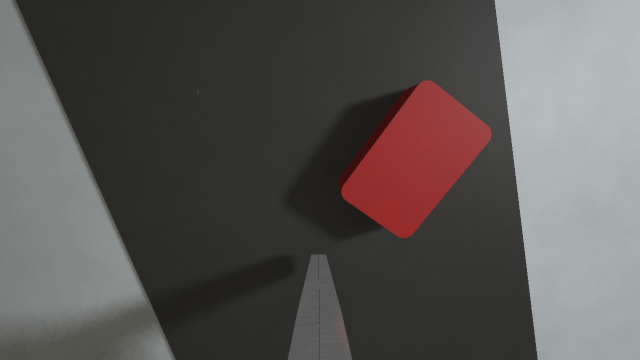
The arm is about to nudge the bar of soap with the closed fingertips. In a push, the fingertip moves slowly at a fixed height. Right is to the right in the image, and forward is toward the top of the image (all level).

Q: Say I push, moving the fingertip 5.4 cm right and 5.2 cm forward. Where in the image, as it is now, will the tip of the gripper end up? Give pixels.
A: (405, 185)

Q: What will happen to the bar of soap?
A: It slides, and turns counterclockwise by about 10° (seen from above).

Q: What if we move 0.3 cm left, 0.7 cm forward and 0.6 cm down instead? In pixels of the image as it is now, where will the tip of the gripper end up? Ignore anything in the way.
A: (314, 248)
